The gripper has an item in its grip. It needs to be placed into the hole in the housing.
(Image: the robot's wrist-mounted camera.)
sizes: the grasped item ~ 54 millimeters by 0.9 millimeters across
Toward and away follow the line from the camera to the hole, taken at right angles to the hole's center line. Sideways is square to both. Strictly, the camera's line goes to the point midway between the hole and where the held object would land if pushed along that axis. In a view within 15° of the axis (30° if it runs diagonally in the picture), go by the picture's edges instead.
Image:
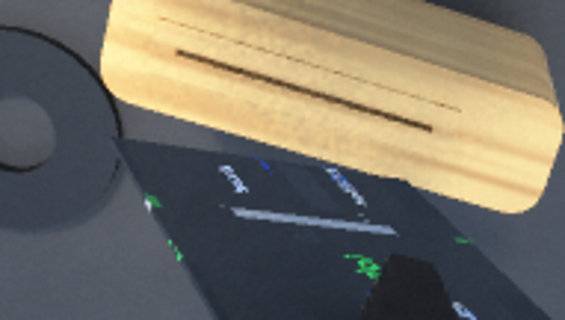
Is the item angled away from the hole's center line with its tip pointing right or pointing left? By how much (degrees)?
23° left
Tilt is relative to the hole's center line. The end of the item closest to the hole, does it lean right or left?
It leans left.
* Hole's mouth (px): (307, 92)
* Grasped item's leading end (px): (267, 161)
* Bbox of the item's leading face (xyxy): [117, 137, 398, 182]
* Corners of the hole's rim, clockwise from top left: (182, 51), (427, 125), (426, 130), (181, 56)
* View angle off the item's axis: 27°
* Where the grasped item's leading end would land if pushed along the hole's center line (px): (297, 89)
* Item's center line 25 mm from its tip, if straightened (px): (246, 213)
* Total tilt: 24°
